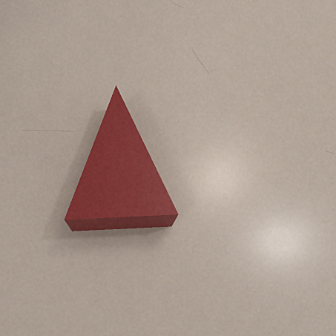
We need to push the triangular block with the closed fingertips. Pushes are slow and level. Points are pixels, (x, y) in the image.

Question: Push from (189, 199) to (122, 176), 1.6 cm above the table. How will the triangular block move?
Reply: It slides, and turns clockwise by about 25° (seen from above).
